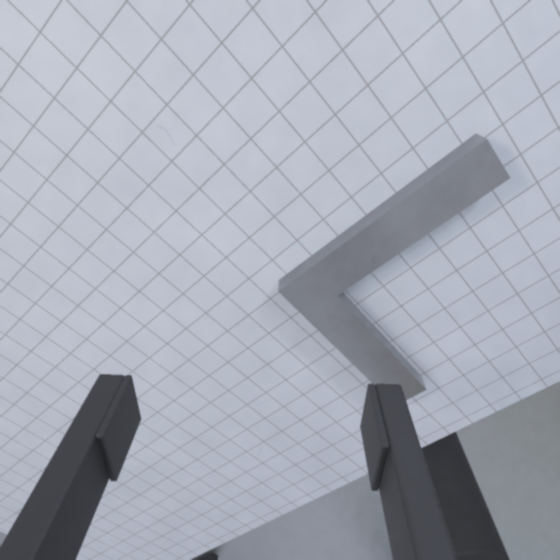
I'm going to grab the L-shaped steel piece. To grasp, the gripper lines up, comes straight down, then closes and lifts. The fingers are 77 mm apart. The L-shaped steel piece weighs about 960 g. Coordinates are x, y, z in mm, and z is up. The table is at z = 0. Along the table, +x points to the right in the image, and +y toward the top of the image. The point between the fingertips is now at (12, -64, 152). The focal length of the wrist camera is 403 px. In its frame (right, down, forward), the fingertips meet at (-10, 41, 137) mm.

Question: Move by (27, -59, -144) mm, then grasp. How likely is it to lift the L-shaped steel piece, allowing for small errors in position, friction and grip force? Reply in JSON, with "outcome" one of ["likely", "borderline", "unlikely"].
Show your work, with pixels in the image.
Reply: Open fingertips: (255, 303) and (362, 307)
Their height above the table: 8 mm
Way in: a finger hits the L-shaped steel piece at (362, 324).
Answer: {"outcome": "unlikely"}

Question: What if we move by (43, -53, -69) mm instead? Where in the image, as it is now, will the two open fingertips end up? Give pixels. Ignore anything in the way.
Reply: (273, 371) and (412, 375)

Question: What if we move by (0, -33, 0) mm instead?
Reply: (153, 459) and (354, 466)

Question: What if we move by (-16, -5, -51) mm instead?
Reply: (141, 318) and (310, 324)

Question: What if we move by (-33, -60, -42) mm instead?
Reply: (120, 418) and (272, 423)

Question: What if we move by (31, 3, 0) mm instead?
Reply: (226, 391) and (456, 399)

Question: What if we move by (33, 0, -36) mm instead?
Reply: (243, 333) and (429, 339)

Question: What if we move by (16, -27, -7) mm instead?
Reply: (197, 434) and (395, 441)

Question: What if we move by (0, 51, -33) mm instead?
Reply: (141, 220) and (364, 227)
